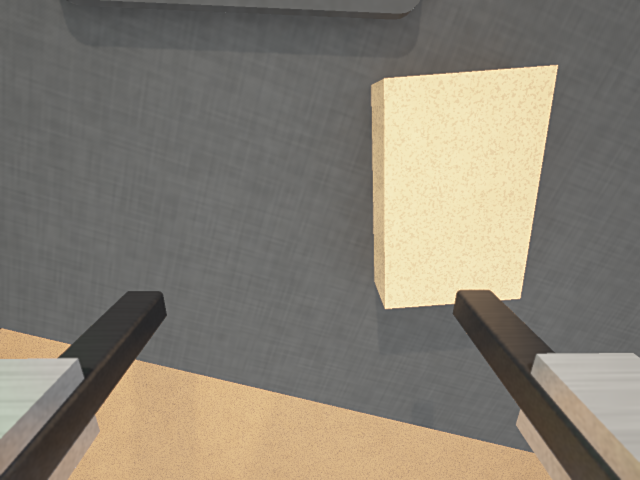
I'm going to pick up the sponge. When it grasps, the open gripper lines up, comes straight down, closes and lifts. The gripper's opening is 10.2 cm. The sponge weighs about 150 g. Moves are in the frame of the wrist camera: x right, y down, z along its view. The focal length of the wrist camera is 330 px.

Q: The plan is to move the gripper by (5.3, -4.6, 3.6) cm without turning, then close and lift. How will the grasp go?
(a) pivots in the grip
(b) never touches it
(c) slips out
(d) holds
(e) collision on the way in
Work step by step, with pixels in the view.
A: Open fingertips: (317, 187) and (535, 188)
Their height above the table: 1.5 cm
Way in: clear.
The fingers overlap it by 1.3 cm from their tips.
Width at the pads: 6.5 cm
Once gripped, the pads press on it head-on.
Weight: about 150 g
Center of mass: (447, 194), 0.3 cm horizontally from the middle of where it's gripped
The pads can hold that.
Answer: d
